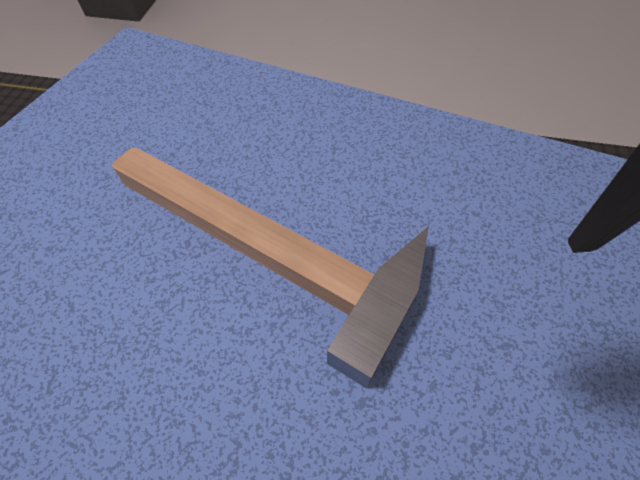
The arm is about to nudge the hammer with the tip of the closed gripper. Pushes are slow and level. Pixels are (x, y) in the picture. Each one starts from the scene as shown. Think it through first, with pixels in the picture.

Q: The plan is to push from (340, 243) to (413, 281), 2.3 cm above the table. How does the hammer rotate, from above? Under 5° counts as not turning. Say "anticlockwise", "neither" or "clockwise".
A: Center of mass: (361, 298)
Looking along the push, its line passes 2.4 cm left of the center of mass.
Pushing on the left turns it clockwise.
Answer: clockwise

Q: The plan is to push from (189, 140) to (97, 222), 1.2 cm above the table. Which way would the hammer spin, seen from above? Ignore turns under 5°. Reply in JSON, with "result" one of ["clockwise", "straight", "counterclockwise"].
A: Center of mass: (361, 298)
Looking along the push, its line passes 19.4 cm right of the center of mass.
Pushing on the right turns it counterclockwise.
Answer: {"result": "counterclockwise"}

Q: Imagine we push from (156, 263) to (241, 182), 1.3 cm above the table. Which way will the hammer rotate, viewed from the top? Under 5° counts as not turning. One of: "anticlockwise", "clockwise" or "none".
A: Center of mass: (361, 298)
Looking along the push, its line passes 12.9 cm left of the center of mass.
Pushing on the left turns it clockwise.
Answer: clockwise
